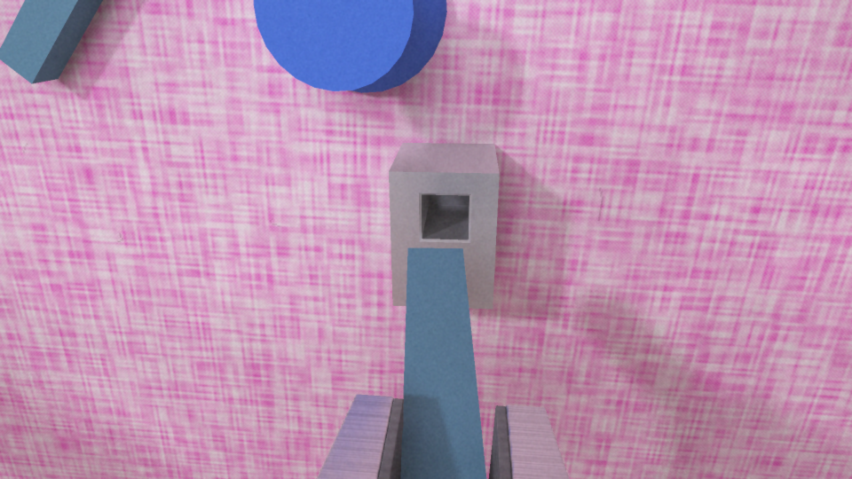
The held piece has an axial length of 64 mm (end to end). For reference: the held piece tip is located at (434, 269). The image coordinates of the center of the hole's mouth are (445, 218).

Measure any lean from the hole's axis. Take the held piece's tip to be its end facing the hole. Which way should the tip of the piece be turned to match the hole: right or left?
Right
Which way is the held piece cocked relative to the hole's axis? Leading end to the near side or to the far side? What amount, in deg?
near side, 11.9 deg
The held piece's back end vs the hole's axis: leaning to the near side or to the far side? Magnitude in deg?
far side, 11.9 deg
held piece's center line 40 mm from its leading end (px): (439, 431)
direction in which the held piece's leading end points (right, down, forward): [-0.01, -0.58, 0.82]
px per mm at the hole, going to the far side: 3.6
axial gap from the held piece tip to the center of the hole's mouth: 30.0 mm
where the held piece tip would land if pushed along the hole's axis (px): (441, 219)
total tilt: 13.2 deg
